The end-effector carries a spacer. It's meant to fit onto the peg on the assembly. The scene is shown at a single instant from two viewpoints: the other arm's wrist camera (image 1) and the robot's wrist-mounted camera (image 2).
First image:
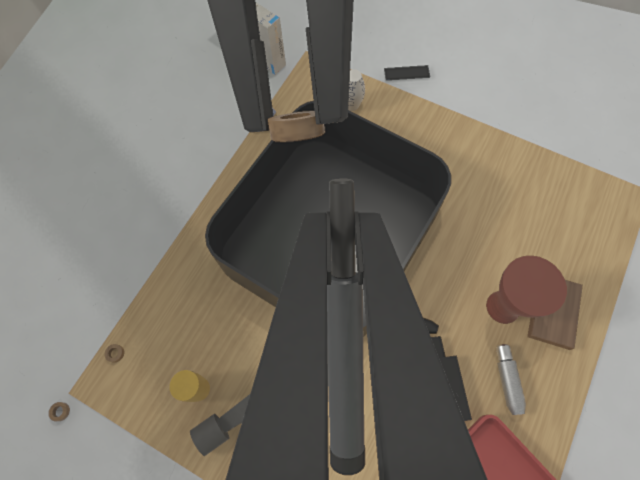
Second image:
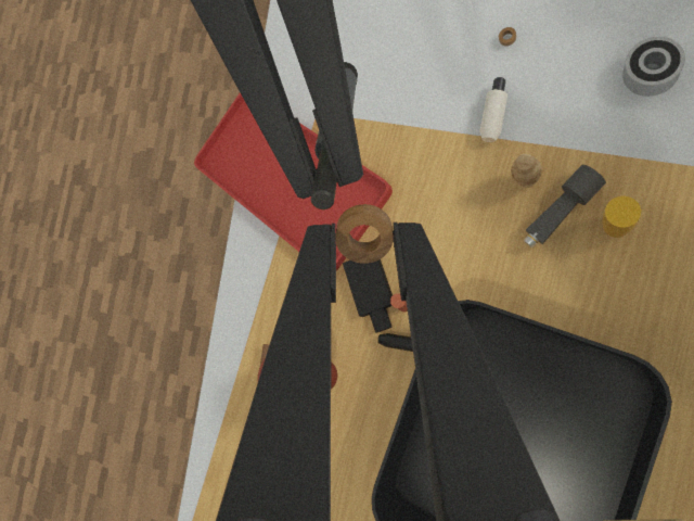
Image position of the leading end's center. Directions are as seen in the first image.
[298, 136]
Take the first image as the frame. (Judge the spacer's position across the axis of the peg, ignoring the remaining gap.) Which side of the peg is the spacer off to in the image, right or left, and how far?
Left, 11.3 mm
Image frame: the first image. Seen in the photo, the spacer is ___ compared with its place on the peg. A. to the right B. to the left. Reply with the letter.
B
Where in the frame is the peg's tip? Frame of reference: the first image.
[341, 180]
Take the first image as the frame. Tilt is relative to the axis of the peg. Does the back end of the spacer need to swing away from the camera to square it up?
Yes
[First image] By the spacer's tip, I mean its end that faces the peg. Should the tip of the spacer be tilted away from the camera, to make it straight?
No
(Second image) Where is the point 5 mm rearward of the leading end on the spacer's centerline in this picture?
[364, 238]
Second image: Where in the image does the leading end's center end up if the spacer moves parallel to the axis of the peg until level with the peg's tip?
[366, 202]
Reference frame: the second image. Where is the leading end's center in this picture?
[364, 228]
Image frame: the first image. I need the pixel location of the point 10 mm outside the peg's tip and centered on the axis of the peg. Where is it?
[340, 141]
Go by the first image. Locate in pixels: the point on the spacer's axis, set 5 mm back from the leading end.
[295, 117]
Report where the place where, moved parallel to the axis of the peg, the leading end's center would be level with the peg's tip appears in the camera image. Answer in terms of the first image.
[299, 178]
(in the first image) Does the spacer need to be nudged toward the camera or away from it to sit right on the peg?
Toward it
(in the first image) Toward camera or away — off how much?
5.1 mm away from the camera.
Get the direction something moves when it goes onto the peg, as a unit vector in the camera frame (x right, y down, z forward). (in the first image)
[0.03, 0.97, 0.24]
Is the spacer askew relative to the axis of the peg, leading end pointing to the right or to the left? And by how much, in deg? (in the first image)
Right, 5.0°
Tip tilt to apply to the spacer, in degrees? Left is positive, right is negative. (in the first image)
+5.0°
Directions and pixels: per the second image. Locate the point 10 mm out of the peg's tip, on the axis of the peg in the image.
[318, 223]
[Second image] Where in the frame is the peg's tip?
[322, 201]
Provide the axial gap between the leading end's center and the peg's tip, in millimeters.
11.6 mm
